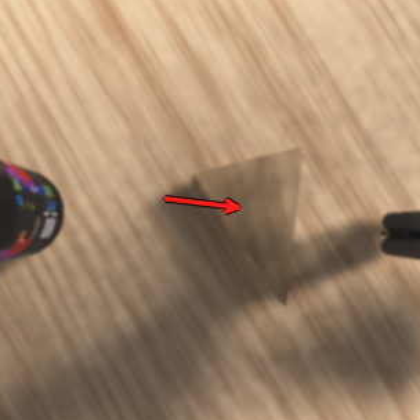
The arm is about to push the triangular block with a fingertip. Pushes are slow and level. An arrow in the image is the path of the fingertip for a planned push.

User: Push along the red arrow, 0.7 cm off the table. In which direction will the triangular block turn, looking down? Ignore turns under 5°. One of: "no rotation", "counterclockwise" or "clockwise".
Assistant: clockwise
